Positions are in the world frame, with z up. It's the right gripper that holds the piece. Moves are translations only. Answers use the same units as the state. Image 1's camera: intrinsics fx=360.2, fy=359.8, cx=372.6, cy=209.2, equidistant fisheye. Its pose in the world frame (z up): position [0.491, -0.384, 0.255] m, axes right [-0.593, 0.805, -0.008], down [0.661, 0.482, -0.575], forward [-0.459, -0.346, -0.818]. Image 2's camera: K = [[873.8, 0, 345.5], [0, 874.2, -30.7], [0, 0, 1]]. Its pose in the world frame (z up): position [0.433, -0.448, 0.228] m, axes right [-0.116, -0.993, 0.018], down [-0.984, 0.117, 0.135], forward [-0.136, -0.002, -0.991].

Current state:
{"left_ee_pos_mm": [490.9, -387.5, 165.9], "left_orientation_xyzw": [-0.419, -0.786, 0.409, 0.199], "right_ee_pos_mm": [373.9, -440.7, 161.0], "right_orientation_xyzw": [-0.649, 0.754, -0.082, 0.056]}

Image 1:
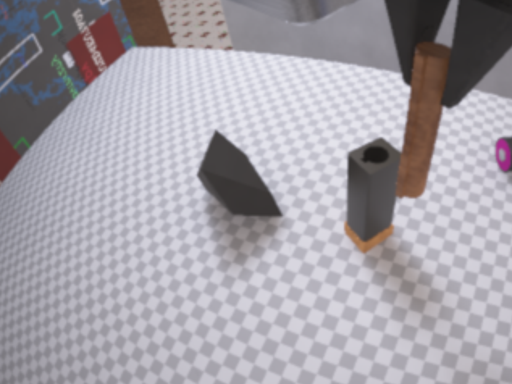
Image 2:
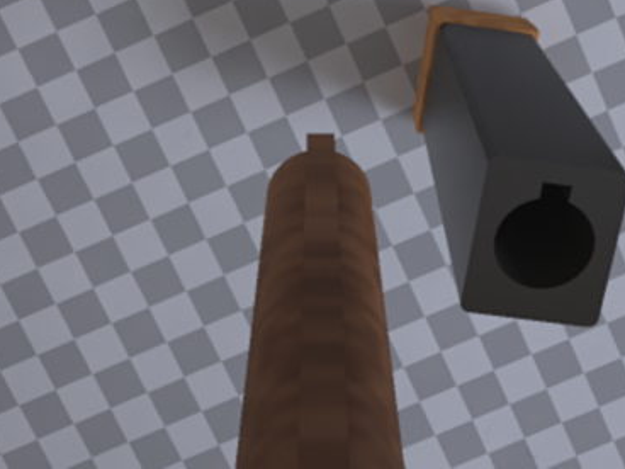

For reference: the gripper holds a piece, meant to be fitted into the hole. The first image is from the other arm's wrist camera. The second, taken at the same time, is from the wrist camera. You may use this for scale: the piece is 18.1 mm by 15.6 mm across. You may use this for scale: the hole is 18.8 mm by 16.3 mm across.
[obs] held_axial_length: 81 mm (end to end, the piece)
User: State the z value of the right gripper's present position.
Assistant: 161.0

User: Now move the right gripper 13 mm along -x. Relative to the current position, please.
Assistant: [-13.0, 0.0, 0.0]

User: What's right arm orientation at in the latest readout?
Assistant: [-0.649, 0.754, -0.082, 0.056]

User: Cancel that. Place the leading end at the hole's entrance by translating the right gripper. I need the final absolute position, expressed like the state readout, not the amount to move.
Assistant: [358.2, -475.3, 152.5]
